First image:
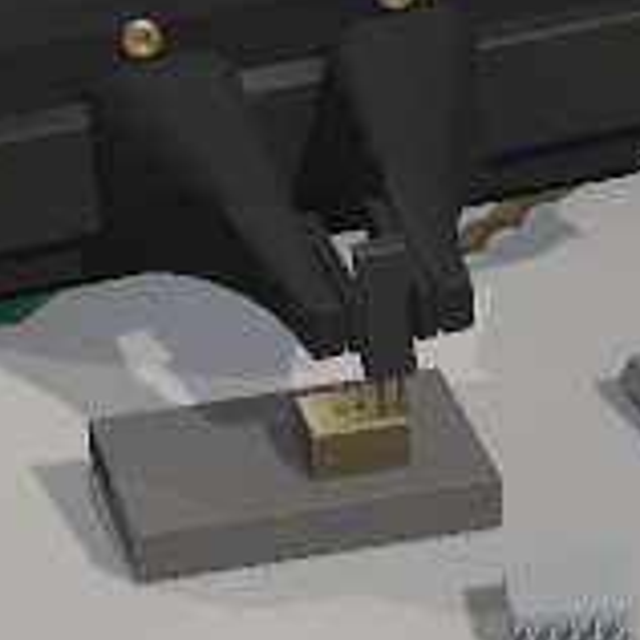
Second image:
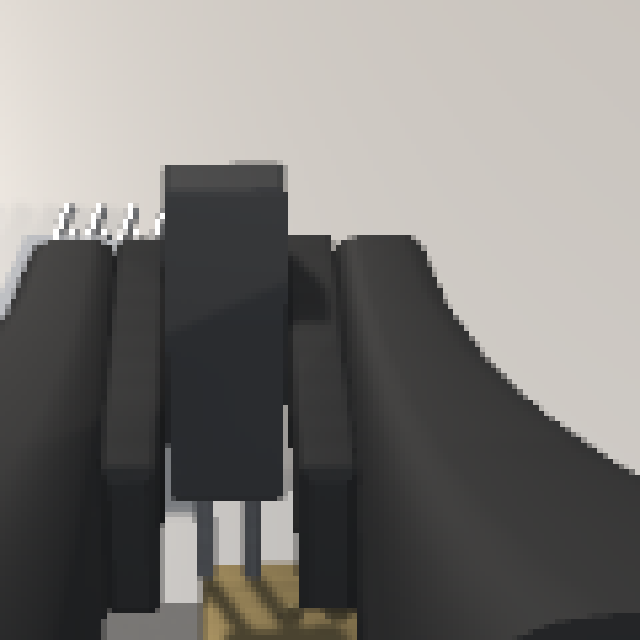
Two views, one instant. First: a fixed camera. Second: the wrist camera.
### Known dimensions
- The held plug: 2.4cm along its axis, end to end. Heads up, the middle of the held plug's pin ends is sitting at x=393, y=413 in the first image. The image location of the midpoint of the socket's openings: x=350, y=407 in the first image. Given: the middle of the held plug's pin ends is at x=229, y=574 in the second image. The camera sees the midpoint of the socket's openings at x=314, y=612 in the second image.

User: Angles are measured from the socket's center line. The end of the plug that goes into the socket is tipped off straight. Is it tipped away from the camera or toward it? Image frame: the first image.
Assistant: away
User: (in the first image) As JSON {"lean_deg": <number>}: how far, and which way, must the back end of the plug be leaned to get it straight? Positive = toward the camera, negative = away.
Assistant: {"lean_deg": -3}
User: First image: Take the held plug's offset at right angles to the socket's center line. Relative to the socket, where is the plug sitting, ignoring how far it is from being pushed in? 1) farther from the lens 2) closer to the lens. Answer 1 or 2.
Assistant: 2
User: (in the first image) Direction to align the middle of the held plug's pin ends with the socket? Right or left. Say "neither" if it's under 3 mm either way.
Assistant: Left
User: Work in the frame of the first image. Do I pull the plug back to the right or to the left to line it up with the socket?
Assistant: left
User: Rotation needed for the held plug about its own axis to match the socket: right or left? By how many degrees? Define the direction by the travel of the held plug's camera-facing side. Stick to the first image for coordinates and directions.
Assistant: Unclear from this view: somewhere between 25° left and 4° right. I'd look again from closer, or from another side.
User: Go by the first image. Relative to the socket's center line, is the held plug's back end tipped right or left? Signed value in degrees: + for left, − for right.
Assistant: 2
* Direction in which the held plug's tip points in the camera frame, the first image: [0.09, 0.86, 0.50]
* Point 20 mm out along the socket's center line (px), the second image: x=297, y=286
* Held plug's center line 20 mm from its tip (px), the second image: x=225, y=247
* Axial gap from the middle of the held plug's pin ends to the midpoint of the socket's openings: 0.2 mm
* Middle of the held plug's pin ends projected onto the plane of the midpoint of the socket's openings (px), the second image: x=229, y=577
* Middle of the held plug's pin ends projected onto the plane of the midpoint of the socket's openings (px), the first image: x=393, y=415
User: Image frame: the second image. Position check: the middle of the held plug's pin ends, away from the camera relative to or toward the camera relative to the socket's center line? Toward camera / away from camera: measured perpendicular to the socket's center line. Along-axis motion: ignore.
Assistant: Away
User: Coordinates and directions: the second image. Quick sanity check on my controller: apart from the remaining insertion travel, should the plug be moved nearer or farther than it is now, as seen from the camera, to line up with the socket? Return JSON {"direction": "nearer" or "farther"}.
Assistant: {"direction": "nearer"}
